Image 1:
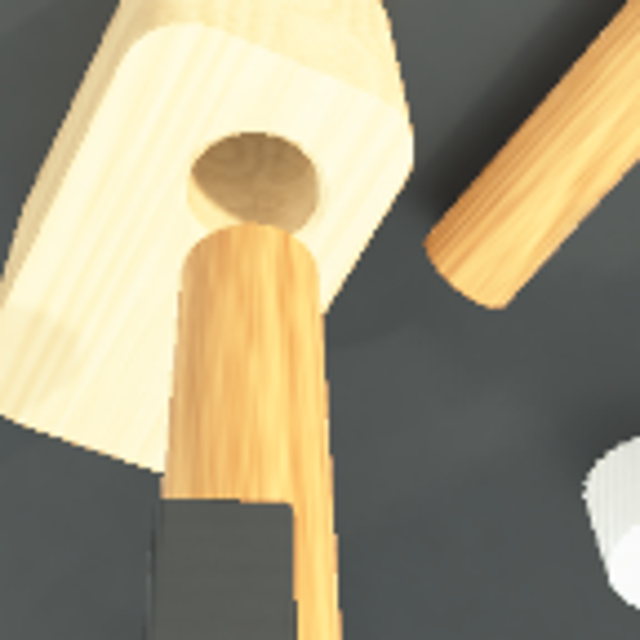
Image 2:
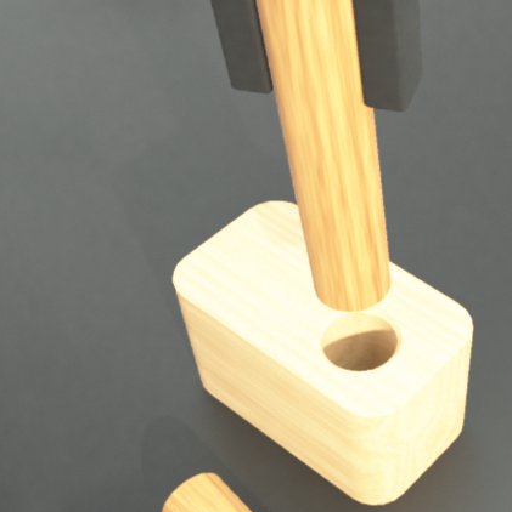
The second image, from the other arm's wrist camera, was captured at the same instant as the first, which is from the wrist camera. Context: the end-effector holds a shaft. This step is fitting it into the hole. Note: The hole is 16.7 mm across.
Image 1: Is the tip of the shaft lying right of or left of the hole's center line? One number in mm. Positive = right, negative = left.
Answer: -0.3
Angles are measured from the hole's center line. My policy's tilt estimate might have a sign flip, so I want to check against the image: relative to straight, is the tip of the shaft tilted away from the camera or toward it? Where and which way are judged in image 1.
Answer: The tip is tilted toward the camera.
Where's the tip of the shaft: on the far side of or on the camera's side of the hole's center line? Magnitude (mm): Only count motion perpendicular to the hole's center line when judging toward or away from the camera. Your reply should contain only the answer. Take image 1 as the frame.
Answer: far side, 0.9 mm
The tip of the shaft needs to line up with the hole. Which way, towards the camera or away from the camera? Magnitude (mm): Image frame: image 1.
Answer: towards, 0.9 mm
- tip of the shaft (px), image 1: [249, 279]
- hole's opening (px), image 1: [253, 194]
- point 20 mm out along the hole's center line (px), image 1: [252, 289]
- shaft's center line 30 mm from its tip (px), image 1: [247, 483]
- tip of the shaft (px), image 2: [352, 283]
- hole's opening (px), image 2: [359, 338]
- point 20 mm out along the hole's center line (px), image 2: [355, 274]
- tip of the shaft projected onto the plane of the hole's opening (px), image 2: [355, 336]
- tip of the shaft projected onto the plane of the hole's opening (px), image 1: [250, 200]
